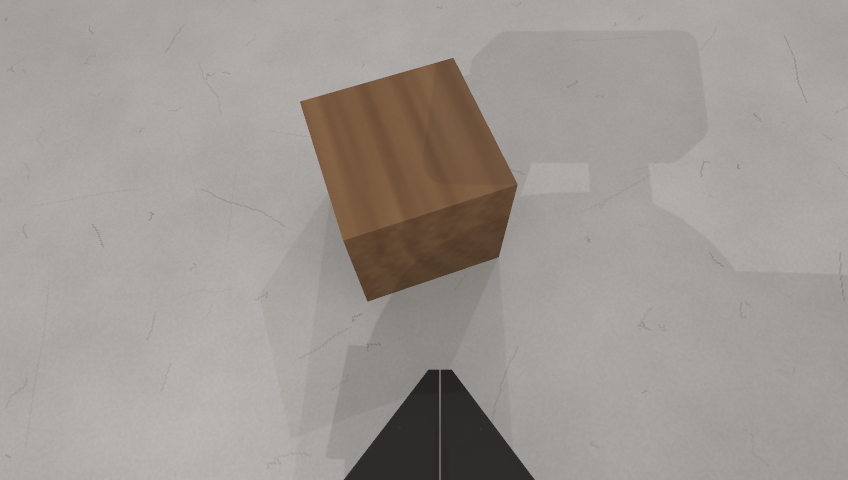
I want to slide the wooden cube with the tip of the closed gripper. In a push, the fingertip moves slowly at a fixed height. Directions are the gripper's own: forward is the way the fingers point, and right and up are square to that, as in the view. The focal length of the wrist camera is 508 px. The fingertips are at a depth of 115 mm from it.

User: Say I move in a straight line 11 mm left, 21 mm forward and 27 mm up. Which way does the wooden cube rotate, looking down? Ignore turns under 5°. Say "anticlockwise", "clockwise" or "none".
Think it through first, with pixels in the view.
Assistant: The push goes from (440, 400) to (397, 261).
In the view, it goes mostly up.
The center of mass is at (408, 186). Projected to the push's height, it's at (410, 211).
The push's line passes left of the center of mass.
Pushing up, left of the center of mass, turns it clockwise.
Answer: clockwise
